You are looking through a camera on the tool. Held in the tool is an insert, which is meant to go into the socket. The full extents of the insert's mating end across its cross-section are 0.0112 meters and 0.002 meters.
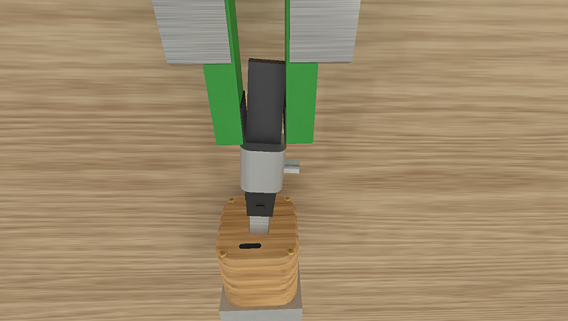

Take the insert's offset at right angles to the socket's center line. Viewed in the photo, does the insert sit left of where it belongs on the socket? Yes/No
No
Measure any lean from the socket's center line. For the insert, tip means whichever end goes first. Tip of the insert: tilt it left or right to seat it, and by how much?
Right by 5°
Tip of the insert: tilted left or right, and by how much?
Left by 5°
